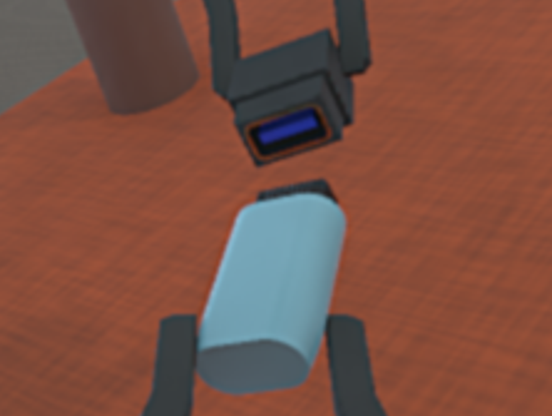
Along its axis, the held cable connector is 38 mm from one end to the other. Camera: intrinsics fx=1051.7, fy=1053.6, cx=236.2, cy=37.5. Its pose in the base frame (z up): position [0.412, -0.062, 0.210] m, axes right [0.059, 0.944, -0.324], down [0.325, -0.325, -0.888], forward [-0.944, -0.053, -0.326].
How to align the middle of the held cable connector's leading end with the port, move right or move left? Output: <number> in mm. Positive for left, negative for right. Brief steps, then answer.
Leading end at x=297, y=197, port at x=287, y=132
Gap along the axis ≈ 13.0 mm
Pushed straight in, it lands at x=301, y=157
Its miss has a component of 16.4 px right
Scale that way ≈ 5.38 px/mm
Offset = 16.4 / 5.38 = 3.0 mm
Answer: 3.0

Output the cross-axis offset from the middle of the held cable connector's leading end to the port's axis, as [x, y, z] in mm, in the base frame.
[0.3, -0.8, 5.9]

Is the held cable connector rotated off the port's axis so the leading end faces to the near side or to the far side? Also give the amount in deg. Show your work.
If it were straight, the held cable connector would be seen about 35° from end-on
It's seen about 42° from end-on
Its tail end leans 42 - 35 = 7° to the far side, so its leading end points to the near side
Answer: near side, 7 degrees

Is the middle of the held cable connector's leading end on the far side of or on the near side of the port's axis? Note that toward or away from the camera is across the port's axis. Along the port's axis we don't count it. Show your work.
Leading end at x=297, y=197, port at x=287, y=132
Gap along the axis ≈ 13.0 mm
Pushed straight in, it lands at x=301, y=157
Its miss has a component of 23.6 px to the far side
Scale that way ≈ 4.57 px/mm
Offset = 23.6 / 4.57 = 5.2 mm
Answer: far side

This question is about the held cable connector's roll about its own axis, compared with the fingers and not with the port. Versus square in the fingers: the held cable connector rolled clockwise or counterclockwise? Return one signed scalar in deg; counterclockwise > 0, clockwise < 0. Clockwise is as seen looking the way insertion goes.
25

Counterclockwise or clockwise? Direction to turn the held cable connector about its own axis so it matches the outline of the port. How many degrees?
0 degrees

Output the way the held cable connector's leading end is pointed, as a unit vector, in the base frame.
[-0.93, 0.35, 0.13]

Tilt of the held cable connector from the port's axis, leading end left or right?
right

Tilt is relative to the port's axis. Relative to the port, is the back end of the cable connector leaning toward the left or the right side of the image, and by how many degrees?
Toward the left side, 7 degrees

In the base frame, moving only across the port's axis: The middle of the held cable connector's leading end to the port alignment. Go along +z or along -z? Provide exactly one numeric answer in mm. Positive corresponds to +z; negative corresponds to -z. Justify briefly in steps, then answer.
Move right ≈ -3.0 mm, along [0.15, 0.91, -0.39]
Move to the far side ≈ -5.2 mm, along [-0.14, -0.37, -0.92]
z: -3.0 × -0.39 + -5.2 × -0.92 = 6.0 mm
Answer: 6.0

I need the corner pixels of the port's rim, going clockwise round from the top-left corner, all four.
x=245, y=128, x=315, y=104, x=330, y=136, x=260, y=159

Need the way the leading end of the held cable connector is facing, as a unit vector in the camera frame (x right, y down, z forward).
[0.23, -0.53, 0.82]

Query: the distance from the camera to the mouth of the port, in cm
19.6 cm

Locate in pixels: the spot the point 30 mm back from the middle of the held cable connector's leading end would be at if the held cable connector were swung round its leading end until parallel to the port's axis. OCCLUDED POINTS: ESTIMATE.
x=287, y=313

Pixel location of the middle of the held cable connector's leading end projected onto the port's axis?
x=283, y=171
